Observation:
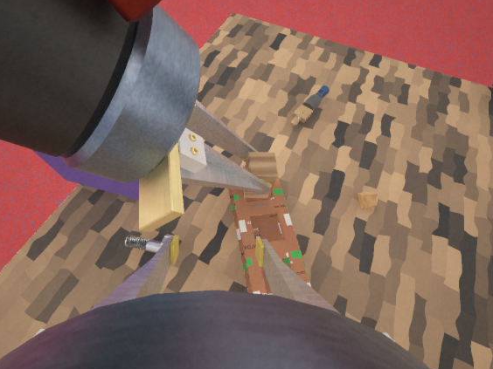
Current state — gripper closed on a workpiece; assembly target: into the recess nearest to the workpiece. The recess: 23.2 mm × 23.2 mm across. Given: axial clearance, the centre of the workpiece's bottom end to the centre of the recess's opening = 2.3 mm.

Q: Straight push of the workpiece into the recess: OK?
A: No. Swing the workpiece's tail end 2° away from the camera, pivoting on its tip. Twist it 7° counterclockwise, as seen from its tail end. Shift the workpiece 0.0015 m right and 0.0023 m away from the camera. Then slide it straight in.
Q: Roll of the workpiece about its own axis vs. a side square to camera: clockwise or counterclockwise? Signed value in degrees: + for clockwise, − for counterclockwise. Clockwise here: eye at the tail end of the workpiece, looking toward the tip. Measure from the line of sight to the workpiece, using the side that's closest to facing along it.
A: -21
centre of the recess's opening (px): (256, 187)
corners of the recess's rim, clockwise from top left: (241, 178), (266, 174), (272, 197), (246, 200)
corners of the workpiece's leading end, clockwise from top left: (243, 178), (264, 178), (266, 197), (244, 197)
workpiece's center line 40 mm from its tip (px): (262, 163)
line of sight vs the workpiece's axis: 27°
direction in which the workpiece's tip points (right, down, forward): [-0.02, 0.41, 0.91]
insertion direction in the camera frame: [-0.01, 0.45, 0.89]
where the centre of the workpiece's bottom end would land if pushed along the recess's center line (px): (254, 189)
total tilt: 3°
